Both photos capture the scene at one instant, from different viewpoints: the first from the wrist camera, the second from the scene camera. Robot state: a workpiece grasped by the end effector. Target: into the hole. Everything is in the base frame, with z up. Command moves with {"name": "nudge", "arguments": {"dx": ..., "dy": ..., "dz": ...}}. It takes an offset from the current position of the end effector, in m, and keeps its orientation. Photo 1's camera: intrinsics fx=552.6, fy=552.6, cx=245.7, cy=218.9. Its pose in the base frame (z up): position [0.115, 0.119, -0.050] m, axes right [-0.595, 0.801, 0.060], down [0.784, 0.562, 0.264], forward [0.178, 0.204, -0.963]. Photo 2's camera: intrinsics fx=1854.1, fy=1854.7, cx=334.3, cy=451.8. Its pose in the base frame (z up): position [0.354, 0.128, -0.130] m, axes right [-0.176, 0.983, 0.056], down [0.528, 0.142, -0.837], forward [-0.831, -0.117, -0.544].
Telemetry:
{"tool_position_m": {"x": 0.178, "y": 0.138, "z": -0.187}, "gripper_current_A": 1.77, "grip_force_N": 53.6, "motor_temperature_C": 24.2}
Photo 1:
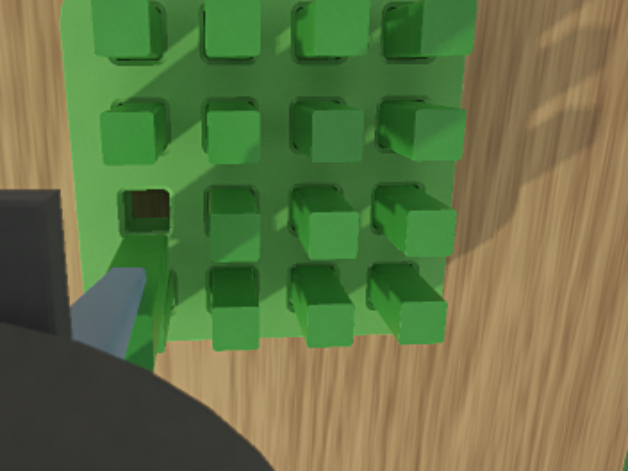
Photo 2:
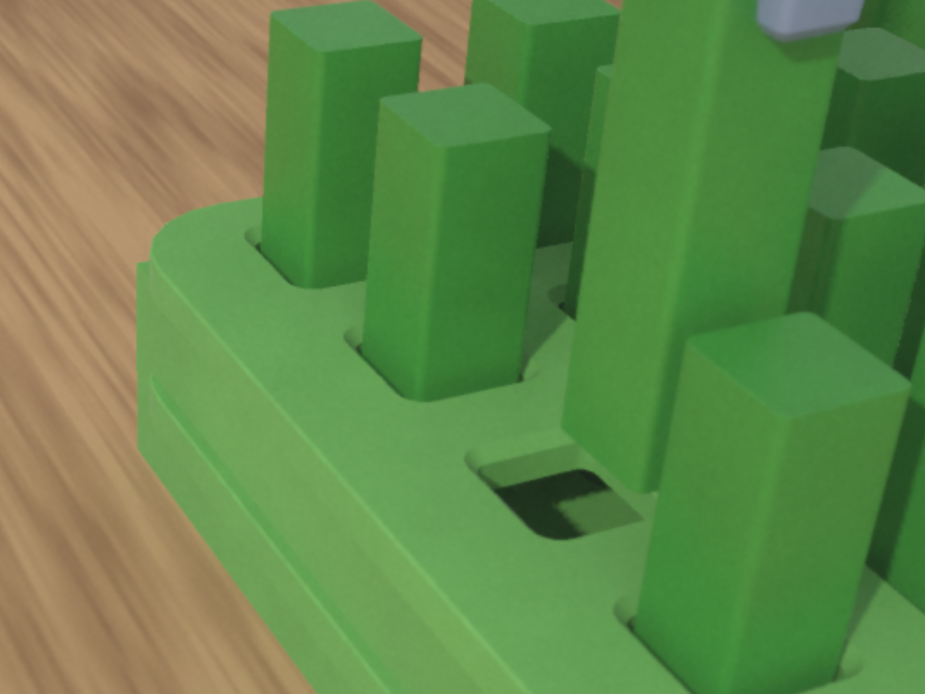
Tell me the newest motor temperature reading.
24.2 C

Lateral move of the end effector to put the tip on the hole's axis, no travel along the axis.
{"name": "nudge", "arguments": {"dx": -0.010, "dy": -0.008, "dz": 0.000}}

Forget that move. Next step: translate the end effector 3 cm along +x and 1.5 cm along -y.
{"name": "nudge", "arguments": {"dx": 0.030, "dy": -0.015, "dz": 0.000}}
